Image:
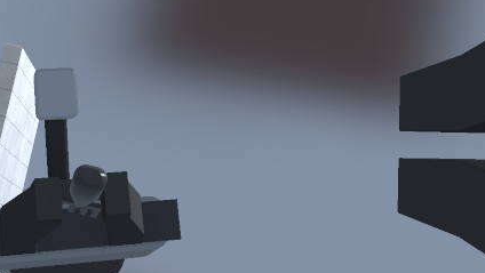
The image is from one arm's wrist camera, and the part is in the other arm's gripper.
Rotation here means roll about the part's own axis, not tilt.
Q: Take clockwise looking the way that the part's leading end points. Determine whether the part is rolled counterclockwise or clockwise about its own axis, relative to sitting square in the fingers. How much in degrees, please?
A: 17° counterclockwise
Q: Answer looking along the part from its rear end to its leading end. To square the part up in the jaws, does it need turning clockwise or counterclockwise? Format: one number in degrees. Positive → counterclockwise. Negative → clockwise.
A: -17
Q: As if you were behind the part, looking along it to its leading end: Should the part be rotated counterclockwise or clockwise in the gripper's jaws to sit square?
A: clockwise
